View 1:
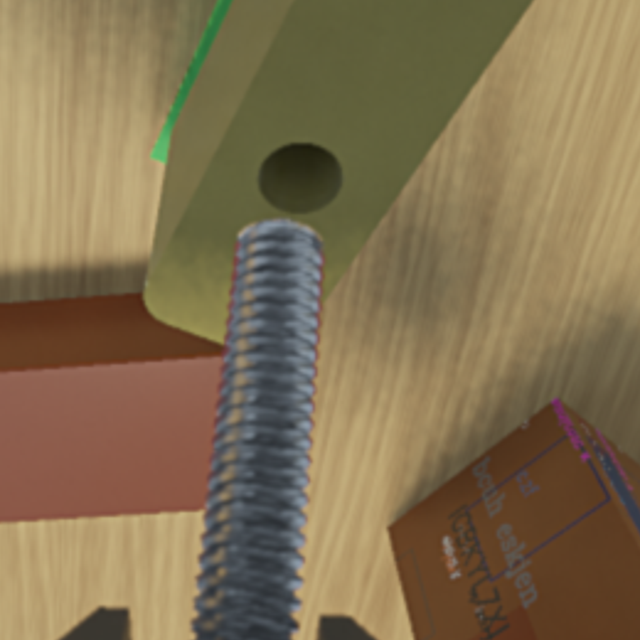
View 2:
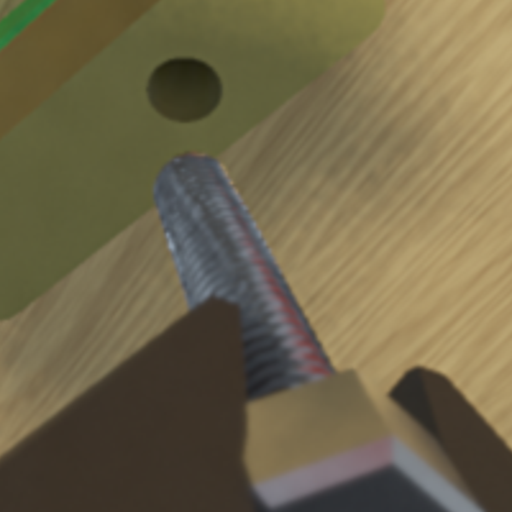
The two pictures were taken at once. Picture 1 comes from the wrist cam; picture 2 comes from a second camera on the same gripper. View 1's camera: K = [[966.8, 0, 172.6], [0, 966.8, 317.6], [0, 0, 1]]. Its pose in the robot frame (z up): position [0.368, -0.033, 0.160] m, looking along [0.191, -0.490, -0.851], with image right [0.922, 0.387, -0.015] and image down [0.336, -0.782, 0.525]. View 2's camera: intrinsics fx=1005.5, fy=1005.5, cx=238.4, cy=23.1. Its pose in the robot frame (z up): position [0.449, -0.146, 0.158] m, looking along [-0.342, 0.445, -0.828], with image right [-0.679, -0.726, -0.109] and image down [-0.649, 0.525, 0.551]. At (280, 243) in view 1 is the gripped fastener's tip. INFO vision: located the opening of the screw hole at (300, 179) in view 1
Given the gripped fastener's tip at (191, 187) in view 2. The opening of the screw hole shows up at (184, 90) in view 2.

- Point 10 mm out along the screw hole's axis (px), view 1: (301, 225)
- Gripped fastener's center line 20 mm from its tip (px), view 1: (265, 406)
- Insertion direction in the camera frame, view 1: [0.08, -0.65, 0.75]
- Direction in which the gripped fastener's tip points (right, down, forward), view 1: [0.13, -0.85, 0.51]
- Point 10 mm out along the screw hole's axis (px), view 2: (182, 129)
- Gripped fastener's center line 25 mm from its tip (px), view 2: (228, 274)
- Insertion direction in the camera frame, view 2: [-0.02, -0.45, 0.89]
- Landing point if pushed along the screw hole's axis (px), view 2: (193, 113)
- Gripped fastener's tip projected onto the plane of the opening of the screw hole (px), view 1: (280, 158)

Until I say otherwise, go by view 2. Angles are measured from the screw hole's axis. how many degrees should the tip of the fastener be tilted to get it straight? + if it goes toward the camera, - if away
+16°

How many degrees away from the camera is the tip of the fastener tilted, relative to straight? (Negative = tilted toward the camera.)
16°

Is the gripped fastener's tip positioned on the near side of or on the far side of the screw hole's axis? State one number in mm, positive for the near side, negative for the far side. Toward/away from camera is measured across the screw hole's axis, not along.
-4

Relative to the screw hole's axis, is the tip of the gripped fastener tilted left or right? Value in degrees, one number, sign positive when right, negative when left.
-9

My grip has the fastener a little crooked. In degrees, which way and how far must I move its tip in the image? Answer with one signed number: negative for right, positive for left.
-9°

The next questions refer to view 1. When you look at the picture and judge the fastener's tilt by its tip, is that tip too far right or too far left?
The tip is too far right.

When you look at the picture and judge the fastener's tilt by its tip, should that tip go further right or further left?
The tip should go further left.
